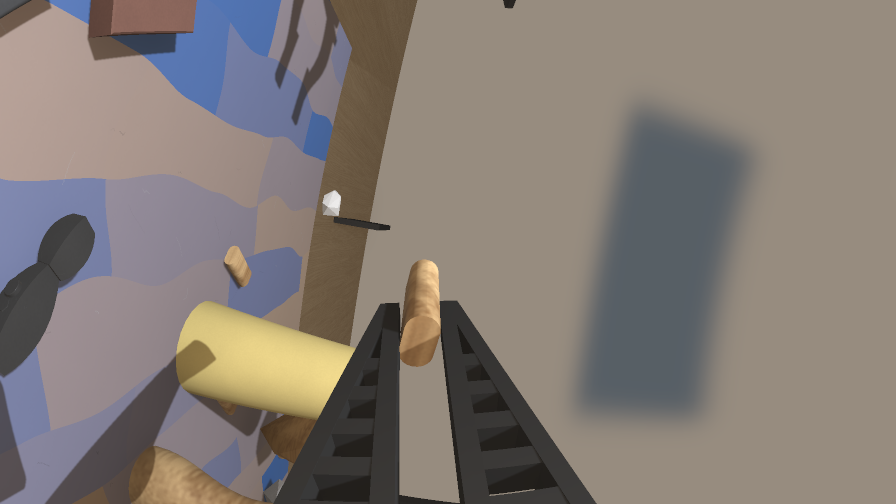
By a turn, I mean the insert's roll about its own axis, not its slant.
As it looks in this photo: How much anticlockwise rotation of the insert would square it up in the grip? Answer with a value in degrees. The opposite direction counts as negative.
+15.6
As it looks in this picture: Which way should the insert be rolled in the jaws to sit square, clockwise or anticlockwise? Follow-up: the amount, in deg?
15.6° anticlockwise
